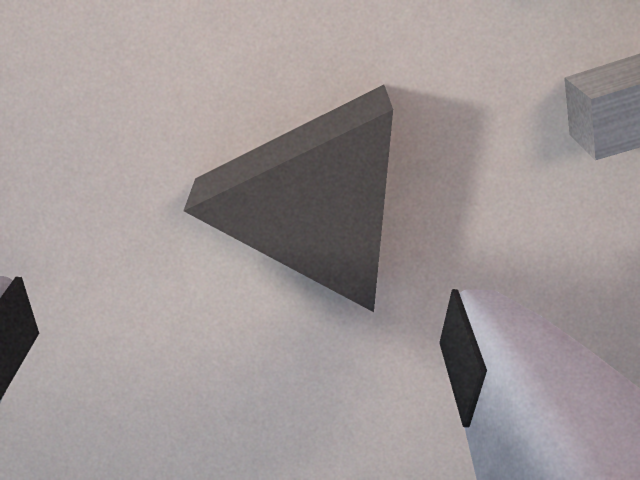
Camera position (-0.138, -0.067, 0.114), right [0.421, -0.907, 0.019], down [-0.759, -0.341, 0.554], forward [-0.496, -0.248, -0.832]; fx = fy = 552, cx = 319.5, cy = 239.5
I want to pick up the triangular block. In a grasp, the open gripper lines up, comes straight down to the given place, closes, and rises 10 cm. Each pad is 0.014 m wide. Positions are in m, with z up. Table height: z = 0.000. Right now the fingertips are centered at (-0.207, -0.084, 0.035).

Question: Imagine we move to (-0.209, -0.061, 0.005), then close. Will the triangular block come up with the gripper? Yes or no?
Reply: No

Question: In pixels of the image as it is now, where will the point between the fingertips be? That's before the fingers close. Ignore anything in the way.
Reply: (152, 201)

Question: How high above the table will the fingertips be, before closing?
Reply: 0.005 m

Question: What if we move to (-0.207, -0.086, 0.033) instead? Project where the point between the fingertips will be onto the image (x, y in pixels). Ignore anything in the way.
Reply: (249, 306)
